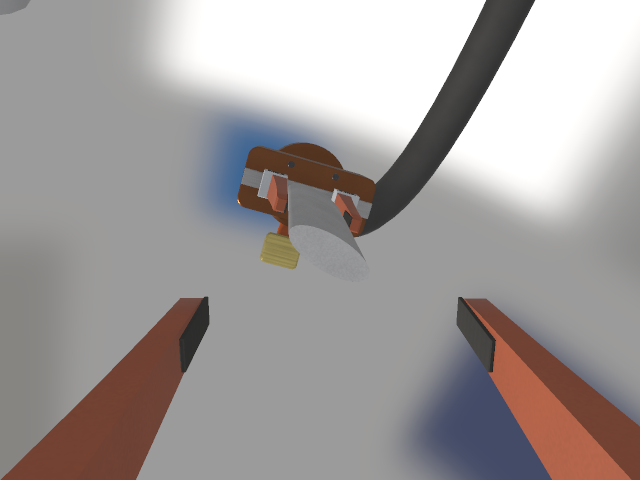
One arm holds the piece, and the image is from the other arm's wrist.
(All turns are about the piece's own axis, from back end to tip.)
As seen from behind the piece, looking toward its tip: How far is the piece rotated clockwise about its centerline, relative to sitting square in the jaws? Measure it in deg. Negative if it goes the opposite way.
-17

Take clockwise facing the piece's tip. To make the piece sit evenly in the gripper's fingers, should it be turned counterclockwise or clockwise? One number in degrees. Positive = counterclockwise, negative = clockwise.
17

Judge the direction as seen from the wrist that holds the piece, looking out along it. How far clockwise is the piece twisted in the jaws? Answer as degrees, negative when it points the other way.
-17
